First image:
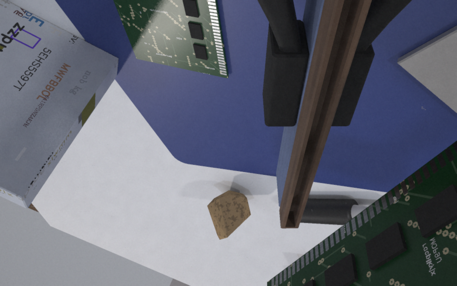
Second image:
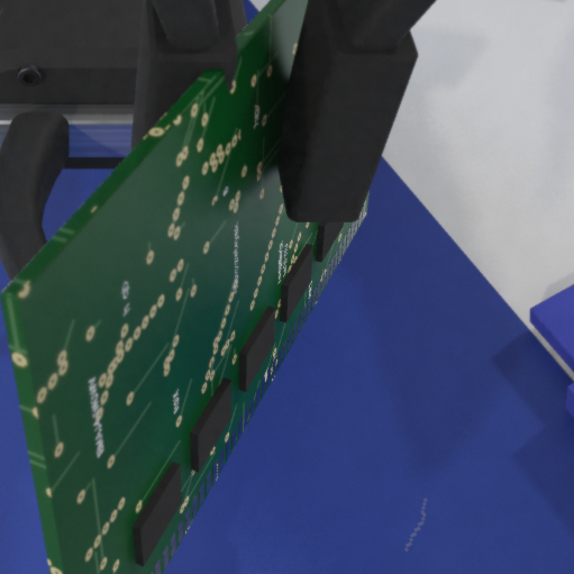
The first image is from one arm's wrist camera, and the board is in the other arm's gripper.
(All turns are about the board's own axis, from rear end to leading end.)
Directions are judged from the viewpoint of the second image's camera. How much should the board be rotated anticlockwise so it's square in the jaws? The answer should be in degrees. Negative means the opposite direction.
31

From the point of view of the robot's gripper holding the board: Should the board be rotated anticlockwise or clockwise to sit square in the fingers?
Anticlockwise

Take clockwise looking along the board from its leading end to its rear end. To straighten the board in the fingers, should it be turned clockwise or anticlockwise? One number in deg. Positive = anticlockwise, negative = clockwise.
-31

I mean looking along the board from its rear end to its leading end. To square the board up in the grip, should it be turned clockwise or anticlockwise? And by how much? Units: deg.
31° anticlockwise
